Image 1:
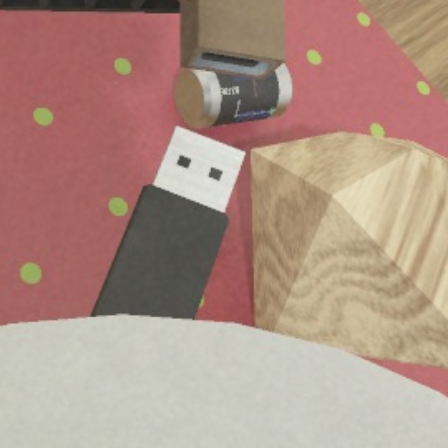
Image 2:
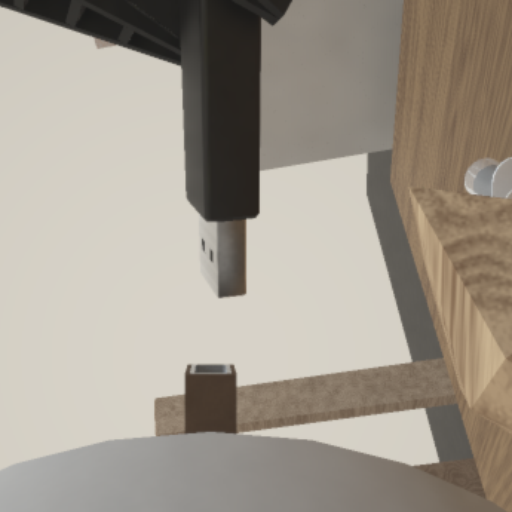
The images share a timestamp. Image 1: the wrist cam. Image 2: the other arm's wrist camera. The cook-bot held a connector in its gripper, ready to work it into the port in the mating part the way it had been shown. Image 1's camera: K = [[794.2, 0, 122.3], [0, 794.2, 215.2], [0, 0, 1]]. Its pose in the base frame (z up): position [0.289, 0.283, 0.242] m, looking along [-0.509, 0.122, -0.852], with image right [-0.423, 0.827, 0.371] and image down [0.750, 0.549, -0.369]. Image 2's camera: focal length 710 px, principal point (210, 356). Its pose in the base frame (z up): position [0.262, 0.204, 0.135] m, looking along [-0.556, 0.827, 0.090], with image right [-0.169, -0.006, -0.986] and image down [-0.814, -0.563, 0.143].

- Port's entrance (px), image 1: (232, 63)
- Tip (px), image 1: (208, 143)
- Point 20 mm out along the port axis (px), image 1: (233, 179)
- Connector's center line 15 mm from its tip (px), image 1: (177, 224)
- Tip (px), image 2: (222, 284)
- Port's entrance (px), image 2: (210, 368)
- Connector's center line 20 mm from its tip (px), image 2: (220, 154)
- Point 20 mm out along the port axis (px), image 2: (210, 246)
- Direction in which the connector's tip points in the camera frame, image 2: [0.02, 0.90, 0.44]
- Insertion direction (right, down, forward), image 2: [0.00, 1.00, 0.09]
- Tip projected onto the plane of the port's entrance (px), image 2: (222, 371)
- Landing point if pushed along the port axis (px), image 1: (208, 65)

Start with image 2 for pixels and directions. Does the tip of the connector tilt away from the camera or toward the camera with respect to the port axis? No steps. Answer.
Away

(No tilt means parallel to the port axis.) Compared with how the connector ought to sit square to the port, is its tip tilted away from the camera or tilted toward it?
Away from the camera

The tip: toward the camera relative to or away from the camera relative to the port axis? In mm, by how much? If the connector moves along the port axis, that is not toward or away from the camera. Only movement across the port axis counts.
3.6 mm toward

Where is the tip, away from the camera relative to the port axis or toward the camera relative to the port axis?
Toward

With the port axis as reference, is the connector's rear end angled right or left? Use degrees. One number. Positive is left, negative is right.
1.0

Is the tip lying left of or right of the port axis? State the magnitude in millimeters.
1.8 mm right

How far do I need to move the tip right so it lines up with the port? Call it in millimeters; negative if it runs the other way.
-1.8

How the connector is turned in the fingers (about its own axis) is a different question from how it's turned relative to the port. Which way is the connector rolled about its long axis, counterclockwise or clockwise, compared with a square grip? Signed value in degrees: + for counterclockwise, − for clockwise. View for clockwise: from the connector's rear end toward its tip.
-5.6

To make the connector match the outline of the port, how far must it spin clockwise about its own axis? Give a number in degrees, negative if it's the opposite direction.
13.3

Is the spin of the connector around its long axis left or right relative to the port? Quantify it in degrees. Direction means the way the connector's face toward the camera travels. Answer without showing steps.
13.3° right

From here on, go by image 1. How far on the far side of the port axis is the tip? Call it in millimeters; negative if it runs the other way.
0.2
